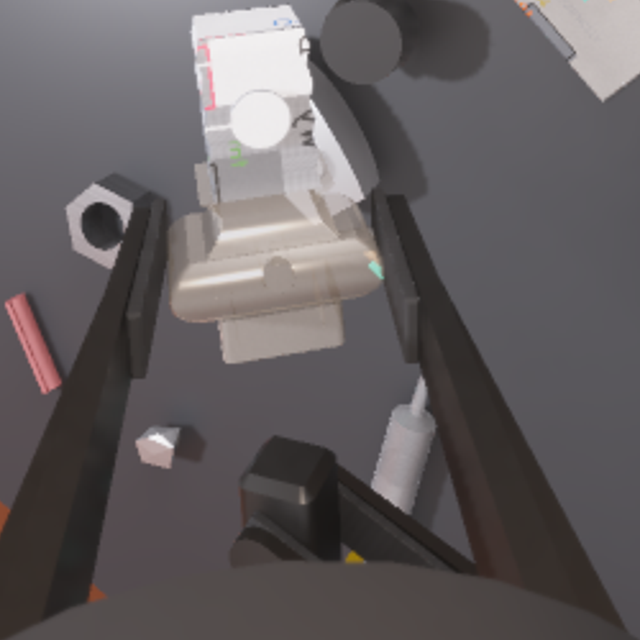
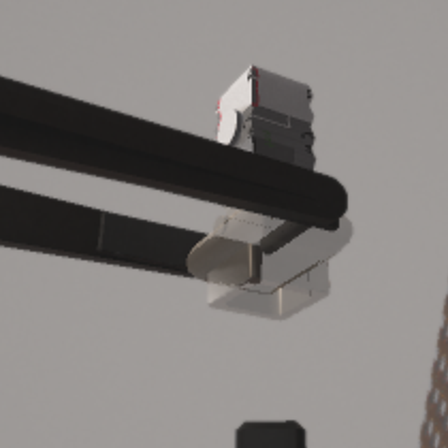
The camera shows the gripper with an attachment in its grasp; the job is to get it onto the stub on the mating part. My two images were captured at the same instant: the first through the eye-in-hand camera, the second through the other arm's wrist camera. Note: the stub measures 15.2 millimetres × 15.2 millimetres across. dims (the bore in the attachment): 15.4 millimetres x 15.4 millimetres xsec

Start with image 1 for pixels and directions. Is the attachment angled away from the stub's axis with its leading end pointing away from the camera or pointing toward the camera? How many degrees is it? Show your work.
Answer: If it were straight, the attachment would be seen about 58° from end-on
It's seen about 59° from end-on
Its rear end leans 59 - 58 = 1° away from the camera, so its leading end points toward the camera
Answer: toward, 1°
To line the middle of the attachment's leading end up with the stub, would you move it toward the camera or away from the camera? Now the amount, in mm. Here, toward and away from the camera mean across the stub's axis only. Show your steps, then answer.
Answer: Image 1: leading end at x=278, y=323, stub at x=287, y=460
Image 2: leading end at x=267, y=300, stub at x=270, y=425
Let g be the gap along the axis, d the offset away from image 1's camera, and s the offset to the right in image 1
s ≈ -0.1 mm
In image 1 it looks 22.5 mm out along the axis: 0.78 g + 0.62 d = 22.5
In image 2 it looks -0.1 mm across the axis (right is positive): 0.89 d + 0.45 s = -0.1
Solving: g = 28.9 mm, d = -0.1 mm
Answer: away, 0.1 mm
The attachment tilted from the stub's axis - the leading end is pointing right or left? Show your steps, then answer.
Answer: Leading end at x=278, y=323
50 mm back along its center line: x=249, y=56
If it were straight, that would be at x=260, y=56
The difference has a component of 11.3 px left
At about 5.99 px/mm, that's 11.3 / 5.99 = 1.9 mm
Its rear end leans asin(1.9 / 50) = 2° that way, so its leading end points right
Answer: right
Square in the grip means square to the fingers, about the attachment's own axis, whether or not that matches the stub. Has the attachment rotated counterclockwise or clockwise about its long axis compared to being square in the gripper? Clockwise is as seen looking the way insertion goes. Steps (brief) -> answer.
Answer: Across its leading end, its midline runs from x=219, y=332 to x=336, y=313
Square in the fingers, that would run from x=219, y=329 to x=337, y=316
So it's rolled about 6° counterclockwise
Answer: counterclockwise
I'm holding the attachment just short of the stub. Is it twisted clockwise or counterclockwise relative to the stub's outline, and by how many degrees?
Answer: Counterclockwise, 32 degrees.
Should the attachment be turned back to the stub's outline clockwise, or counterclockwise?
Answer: clockwise
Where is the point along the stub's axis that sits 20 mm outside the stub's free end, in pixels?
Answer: x=281, y=365
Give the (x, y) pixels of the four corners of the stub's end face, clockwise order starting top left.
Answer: x=273, y=434, x=326, y=447, x=303, y=487, x=247, y=472
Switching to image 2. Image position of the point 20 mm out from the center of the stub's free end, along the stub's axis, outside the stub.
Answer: x=268, y=337
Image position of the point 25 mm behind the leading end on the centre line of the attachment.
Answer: x=265, y=203
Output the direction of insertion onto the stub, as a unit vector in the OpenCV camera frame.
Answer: [0.02, 0.95, -0.33]
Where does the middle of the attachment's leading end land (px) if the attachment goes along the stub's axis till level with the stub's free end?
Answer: x=269, y=425
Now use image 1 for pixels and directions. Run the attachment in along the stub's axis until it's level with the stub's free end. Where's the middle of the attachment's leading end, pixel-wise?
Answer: x=287, y=460
